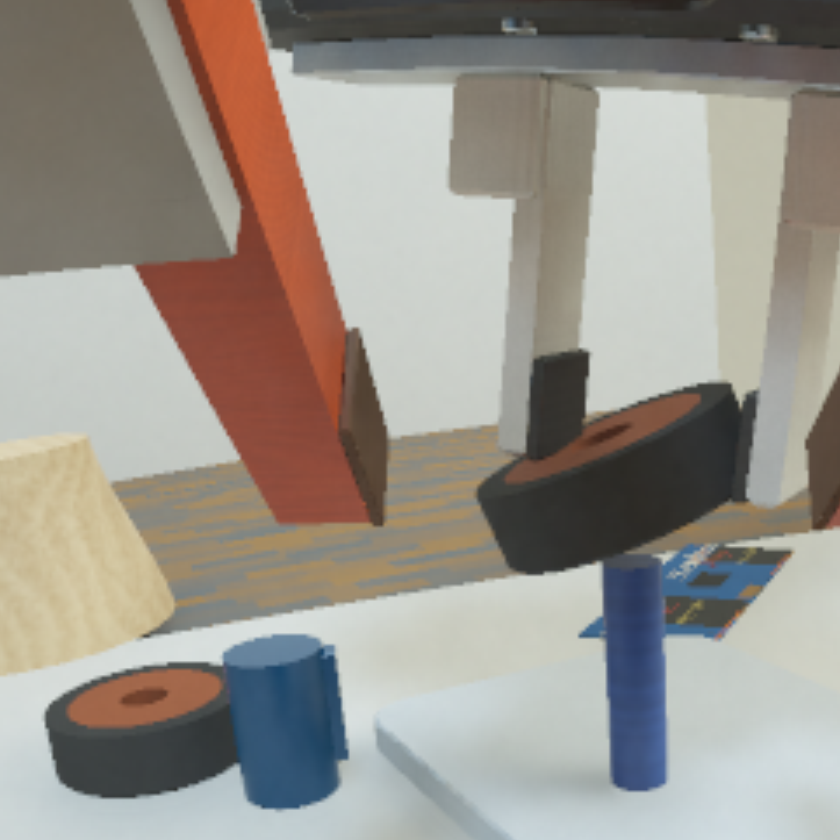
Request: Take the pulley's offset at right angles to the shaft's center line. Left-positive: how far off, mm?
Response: -0.9 mm

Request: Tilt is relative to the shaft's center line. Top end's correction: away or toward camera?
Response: away

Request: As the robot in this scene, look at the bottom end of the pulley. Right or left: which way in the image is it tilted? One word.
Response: right
